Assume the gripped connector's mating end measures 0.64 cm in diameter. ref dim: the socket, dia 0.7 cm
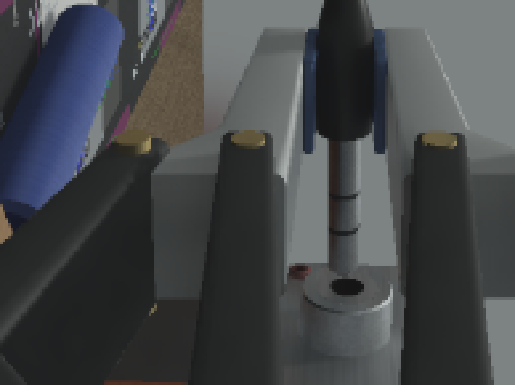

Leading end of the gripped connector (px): (342,268)
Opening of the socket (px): (346,287)
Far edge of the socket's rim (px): (347,278)
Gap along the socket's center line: 3.6 mm
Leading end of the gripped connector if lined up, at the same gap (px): (347,270)
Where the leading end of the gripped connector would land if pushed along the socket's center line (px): (342,285)
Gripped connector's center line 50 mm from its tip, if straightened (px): (355,26)

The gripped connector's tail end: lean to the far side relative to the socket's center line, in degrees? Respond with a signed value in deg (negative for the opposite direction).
-5

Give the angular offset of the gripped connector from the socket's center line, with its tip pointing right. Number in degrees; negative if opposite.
+2

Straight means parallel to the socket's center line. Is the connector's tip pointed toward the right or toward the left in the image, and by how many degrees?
Toward the right, 2°
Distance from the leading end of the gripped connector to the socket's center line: 1.2 mm
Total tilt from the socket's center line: 5°
